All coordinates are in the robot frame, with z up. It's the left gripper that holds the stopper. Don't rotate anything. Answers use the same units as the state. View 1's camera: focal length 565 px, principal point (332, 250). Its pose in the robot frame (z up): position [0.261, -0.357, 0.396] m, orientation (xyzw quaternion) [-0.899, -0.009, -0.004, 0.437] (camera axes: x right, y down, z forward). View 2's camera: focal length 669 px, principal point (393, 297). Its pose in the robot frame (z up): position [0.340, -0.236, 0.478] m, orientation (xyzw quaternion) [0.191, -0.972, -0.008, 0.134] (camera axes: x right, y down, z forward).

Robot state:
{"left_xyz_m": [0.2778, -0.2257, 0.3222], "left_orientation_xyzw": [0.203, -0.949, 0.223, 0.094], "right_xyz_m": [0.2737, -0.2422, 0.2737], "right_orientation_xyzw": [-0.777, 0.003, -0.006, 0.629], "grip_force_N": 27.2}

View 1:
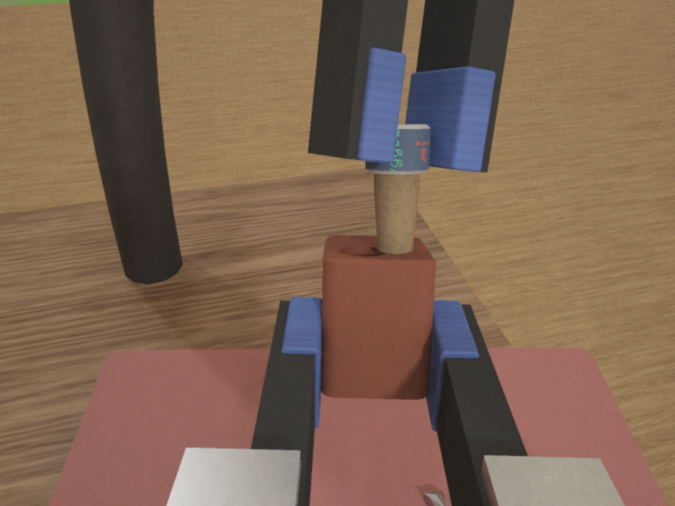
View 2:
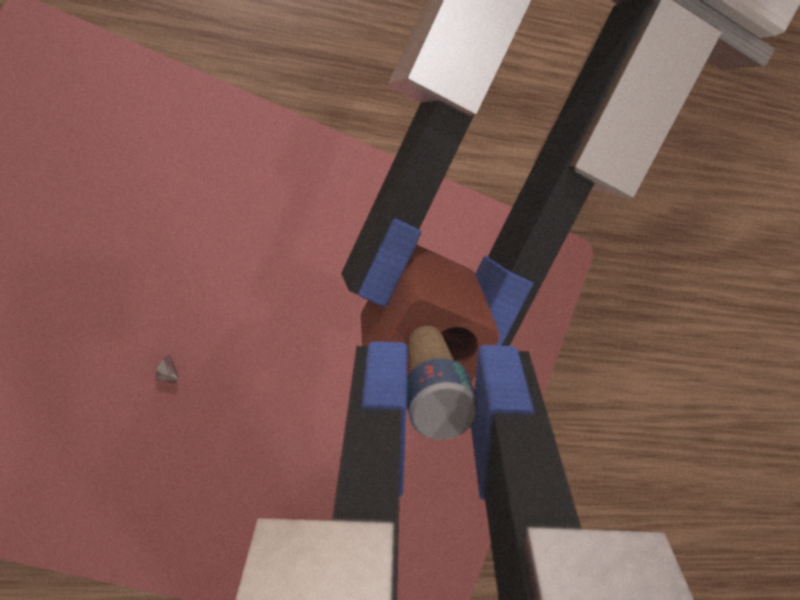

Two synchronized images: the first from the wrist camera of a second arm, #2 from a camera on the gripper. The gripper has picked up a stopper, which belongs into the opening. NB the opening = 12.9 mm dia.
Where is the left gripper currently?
[0.2778, -0.2257, 0.3222]
